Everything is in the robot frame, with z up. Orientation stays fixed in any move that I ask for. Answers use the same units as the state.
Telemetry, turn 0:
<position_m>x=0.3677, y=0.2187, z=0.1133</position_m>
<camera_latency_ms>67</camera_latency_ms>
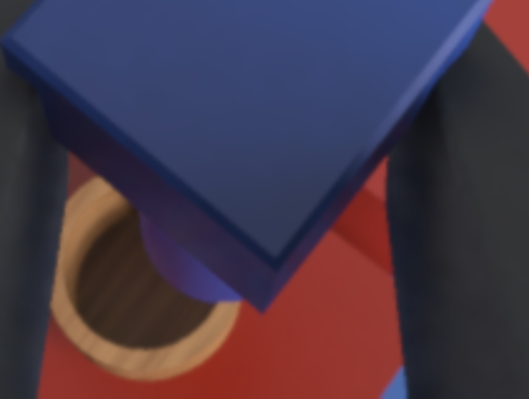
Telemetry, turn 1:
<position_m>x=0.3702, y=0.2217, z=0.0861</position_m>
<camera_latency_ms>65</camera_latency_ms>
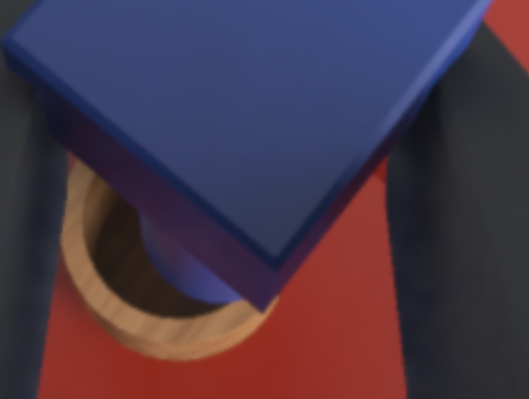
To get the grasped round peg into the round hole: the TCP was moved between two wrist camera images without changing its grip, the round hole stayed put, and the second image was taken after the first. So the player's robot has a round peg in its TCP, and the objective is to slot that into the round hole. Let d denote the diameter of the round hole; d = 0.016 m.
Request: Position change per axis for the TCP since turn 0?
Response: x=0.0025, y=0.0030, z=-0.0272
